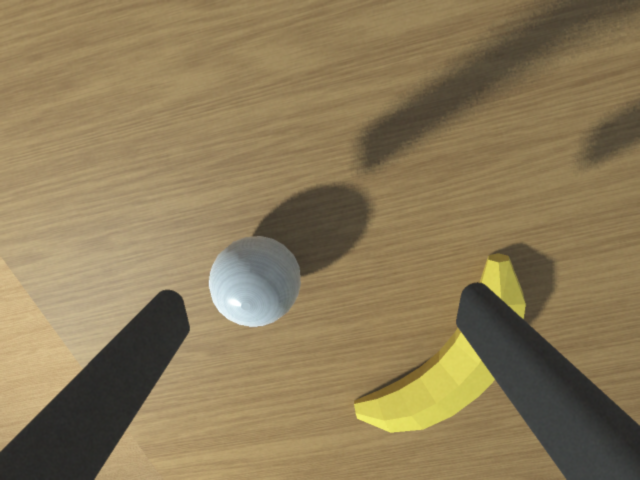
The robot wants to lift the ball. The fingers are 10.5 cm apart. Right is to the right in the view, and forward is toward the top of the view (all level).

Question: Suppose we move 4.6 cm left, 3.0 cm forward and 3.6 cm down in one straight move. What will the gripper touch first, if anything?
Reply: Nothing
